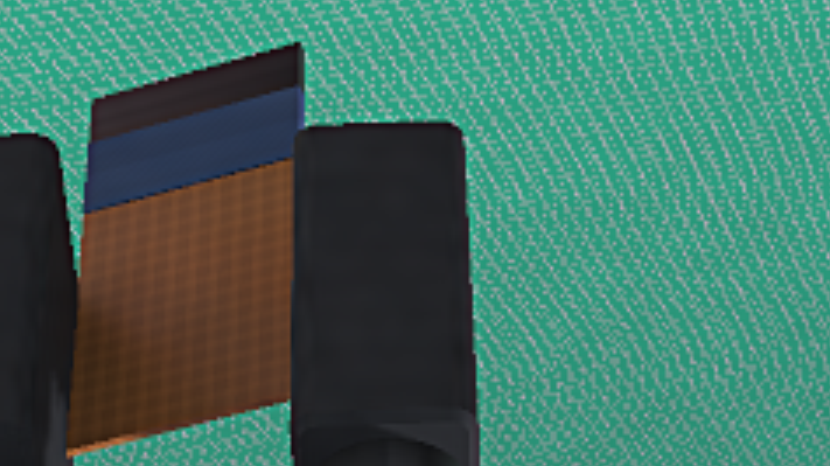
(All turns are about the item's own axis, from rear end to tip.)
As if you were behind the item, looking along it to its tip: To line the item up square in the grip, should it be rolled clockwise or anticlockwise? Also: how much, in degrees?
17.7° clockwise

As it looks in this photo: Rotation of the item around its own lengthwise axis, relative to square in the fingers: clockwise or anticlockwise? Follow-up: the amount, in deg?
17.7° anticlockwise
